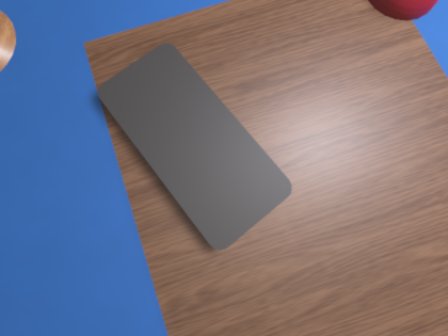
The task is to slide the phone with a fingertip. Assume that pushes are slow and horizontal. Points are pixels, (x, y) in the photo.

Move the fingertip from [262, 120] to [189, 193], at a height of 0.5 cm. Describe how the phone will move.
It slides, and turns clockwise by about 40° (seen from above).
